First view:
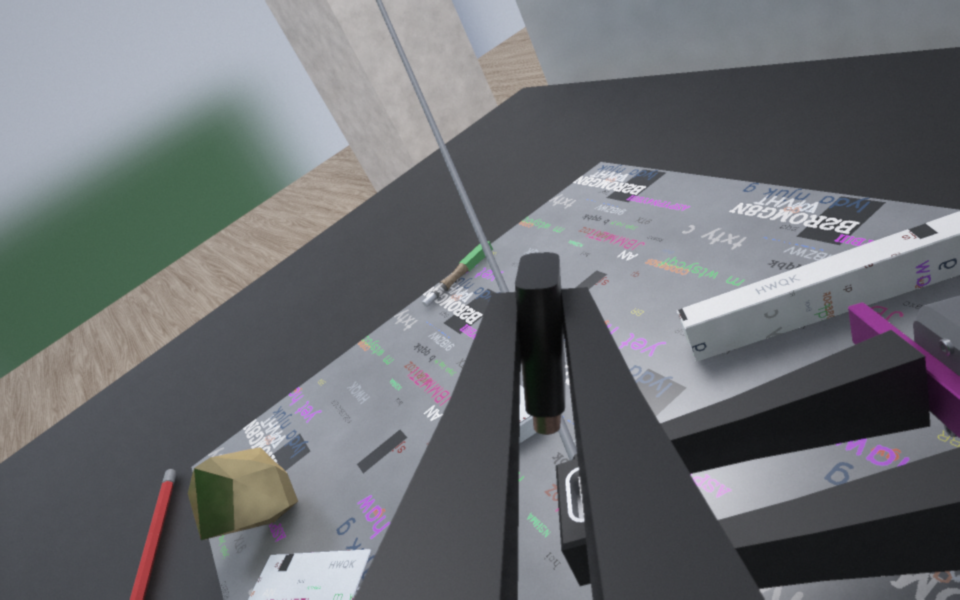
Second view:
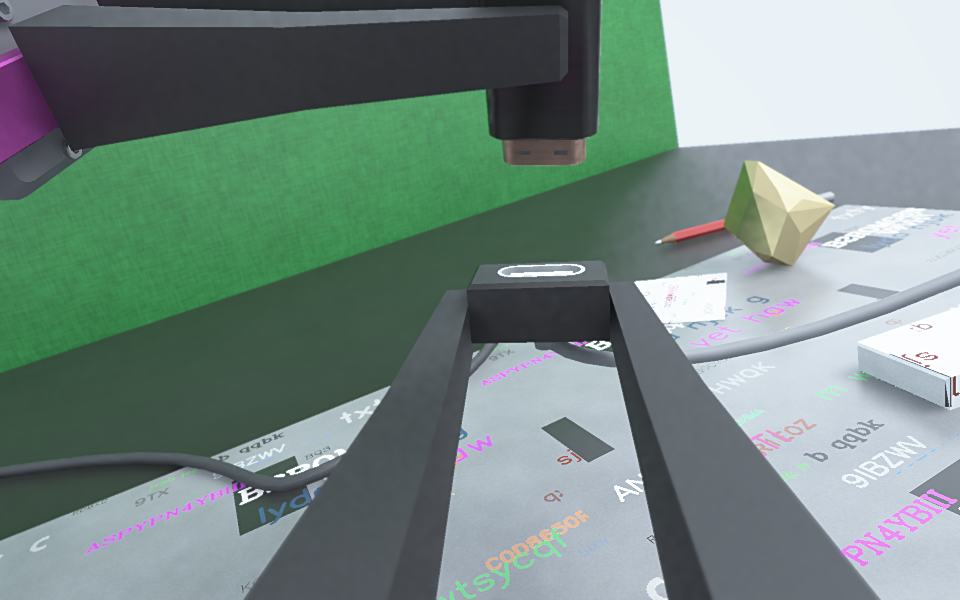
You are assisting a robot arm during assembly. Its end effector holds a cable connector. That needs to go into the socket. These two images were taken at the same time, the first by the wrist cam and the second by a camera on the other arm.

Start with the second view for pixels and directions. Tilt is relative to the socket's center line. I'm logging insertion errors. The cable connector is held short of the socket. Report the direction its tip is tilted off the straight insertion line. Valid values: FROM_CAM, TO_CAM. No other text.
FROM_CAM

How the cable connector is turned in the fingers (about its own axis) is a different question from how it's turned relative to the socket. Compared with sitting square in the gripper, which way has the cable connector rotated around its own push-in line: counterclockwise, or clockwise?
It has rotated clockwise, by 4 degrees.

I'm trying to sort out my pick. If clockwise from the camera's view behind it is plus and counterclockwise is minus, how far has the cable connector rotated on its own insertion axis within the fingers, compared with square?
4°

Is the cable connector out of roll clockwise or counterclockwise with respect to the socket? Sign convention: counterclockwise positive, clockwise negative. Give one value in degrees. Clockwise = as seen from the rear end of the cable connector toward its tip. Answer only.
-4

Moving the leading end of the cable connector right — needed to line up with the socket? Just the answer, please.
No

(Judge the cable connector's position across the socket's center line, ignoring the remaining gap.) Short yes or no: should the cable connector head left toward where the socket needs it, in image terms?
Yes

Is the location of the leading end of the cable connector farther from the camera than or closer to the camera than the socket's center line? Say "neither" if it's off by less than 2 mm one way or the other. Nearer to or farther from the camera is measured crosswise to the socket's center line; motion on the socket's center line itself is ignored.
neither
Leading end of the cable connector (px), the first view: [547, 414]
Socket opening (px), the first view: [583, 492]
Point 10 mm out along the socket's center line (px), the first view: [571, 467]
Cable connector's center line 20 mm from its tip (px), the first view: [543, 352]
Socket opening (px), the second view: [541, 270]
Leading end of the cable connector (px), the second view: [543, 159]
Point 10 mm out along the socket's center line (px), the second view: [539, 233]
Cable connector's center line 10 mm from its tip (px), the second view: [542, 120]
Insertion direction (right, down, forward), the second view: [0.07, 0.94, 0.33]
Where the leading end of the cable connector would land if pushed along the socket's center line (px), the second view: [548, 270]
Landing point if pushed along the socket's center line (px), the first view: [582, 488]
